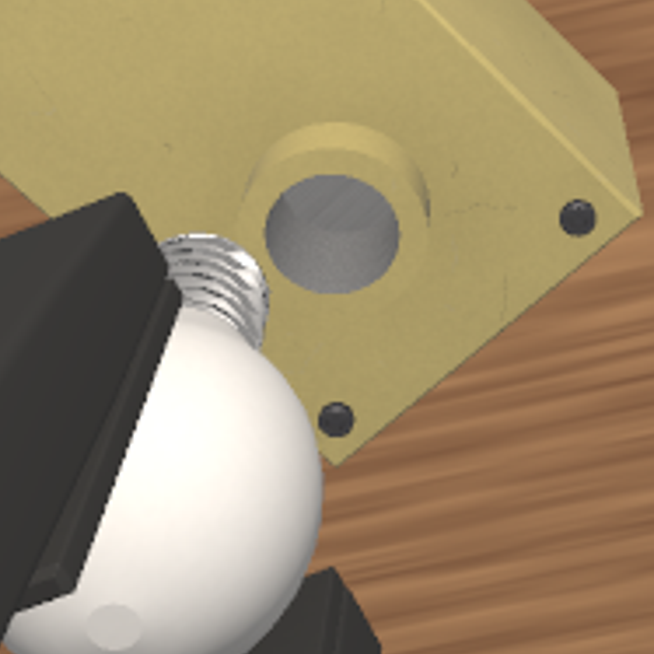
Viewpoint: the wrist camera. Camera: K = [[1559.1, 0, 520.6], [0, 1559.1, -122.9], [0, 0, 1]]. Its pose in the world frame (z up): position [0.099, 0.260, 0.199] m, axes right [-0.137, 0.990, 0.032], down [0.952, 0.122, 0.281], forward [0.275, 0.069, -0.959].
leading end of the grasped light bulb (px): (199, 293)
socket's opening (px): (332, 235)
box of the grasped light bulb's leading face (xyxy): [129, 231, 268, 353]
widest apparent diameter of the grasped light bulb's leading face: 140 px
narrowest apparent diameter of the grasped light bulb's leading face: 122 px
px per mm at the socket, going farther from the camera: 8.0
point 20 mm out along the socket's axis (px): (315, 335)
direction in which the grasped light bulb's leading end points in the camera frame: [-0.06, -0.27, 0.96]
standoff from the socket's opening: 22 mm
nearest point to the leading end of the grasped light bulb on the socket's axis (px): (313, 347)
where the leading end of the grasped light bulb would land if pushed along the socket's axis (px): (232, 186)

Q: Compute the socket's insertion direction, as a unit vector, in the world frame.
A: [0.00, 0.00, -1.00]

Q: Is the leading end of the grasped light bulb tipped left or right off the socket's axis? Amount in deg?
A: left, 2°

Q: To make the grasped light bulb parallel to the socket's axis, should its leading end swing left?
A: no

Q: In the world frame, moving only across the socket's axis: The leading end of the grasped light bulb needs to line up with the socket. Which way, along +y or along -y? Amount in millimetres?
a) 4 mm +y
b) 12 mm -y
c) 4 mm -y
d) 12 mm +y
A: d

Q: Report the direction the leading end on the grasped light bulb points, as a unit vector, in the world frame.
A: [0.01, -0.03, -1.00]

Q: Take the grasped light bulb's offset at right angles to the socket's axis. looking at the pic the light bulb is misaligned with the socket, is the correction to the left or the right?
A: to the right

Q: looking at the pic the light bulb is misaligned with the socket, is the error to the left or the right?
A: to the left

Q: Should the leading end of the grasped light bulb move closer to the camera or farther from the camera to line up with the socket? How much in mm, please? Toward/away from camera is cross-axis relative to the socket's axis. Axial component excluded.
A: farther, 3 mm

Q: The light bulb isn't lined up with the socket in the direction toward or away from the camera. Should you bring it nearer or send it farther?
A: Farther

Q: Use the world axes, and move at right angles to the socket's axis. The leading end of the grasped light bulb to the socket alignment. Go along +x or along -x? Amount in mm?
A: +x, 5 mm
